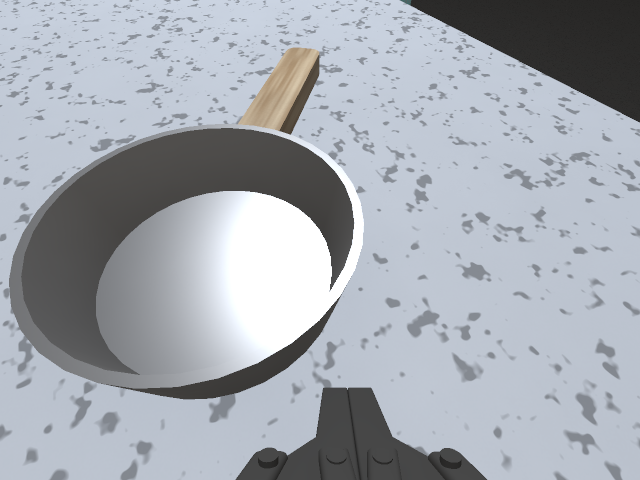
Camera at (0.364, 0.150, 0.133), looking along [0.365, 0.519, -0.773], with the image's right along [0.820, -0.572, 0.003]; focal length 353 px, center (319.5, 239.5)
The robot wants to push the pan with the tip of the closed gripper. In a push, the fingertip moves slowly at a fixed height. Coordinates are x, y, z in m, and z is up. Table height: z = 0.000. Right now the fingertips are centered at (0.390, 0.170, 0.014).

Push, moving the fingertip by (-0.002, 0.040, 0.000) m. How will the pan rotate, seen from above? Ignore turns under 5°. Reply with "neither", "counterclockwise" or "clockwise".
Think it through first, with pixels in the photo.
The push goes from (347, 402) to (277, 312).
In the photo, it goes mostly up.
The center of mass is at (221, 240).
The push's line passes through the center of mass.
Pushing up, through the center of mass, slides it with almost no turn.
Answer: neither

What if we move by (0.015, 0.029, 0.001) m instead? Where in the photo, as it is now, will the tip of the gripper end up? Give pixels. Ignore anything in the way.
(332, 309)
